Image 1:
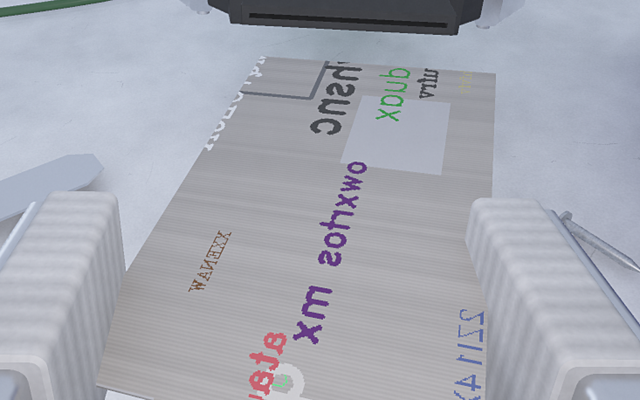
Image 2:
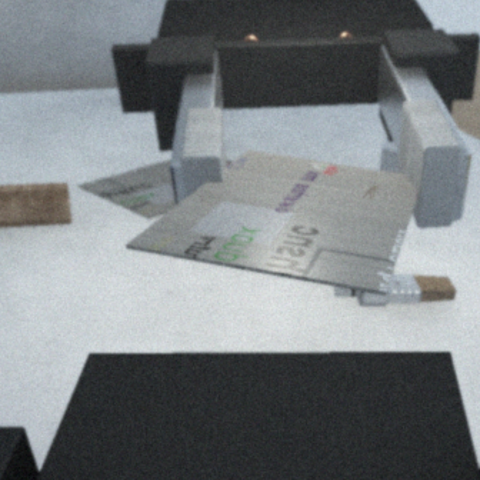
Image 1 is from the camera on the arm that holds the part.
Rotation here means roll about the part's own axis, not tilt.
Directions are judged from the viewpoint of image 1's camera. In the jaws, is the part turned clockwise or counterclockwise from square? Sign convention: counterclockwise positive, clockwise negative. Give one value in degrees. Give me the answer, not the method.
7

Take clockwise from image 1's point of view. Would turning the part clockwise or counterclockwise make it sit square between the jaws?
Clockwise

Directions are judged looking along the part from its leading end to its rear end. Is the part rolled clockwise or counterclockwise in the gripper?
Clockwise

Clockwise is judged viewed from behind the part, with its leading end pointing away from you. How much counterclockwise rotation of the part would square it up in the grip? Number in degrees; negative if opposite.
-7
